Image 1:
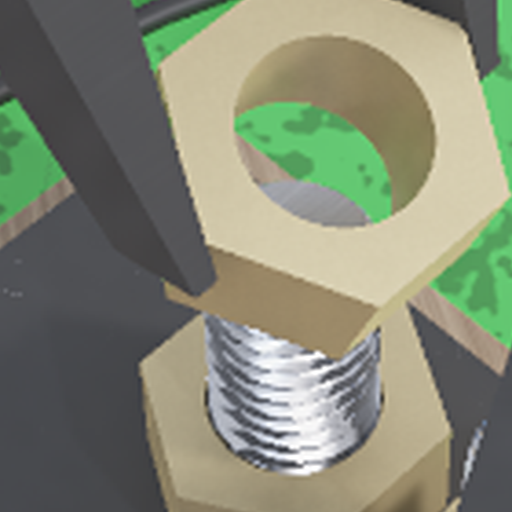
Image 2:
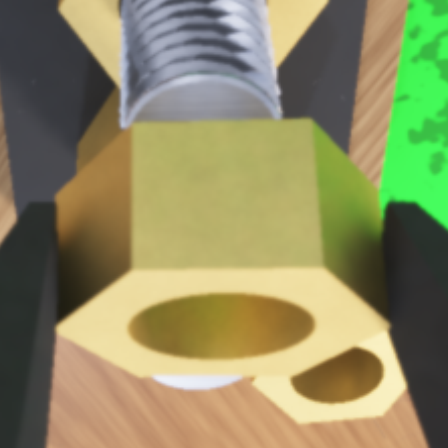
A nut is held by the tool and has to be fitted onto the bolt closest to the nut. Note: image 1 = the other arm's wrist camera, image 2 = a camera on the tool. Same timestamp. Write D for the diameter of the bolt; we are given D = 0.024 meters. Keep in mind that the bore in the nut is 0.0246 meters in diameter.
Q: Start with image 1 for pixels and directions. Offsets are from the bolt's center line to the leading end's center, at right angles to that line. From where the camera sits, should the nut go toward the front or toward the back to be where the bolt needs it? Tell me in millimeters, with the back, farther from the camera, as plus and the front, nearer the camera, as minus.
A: -0.9 mm
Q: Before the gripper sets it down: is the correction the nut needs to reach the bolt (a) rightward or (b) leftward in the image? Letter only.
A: b
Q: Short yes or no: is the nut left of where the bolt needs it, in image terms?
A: No
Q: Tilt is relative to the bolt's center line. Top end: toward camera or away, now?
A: toward
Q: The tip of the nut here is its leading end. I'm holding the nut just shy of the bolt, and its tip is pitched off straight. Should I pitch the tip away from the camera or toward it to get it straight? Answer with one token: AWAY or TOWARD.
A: TOWARD
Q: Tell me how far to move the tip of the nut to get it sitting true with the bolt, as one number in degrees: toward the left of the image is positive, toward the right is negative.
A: -13.4°
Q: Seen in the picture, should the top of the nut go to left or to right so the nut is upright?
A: left
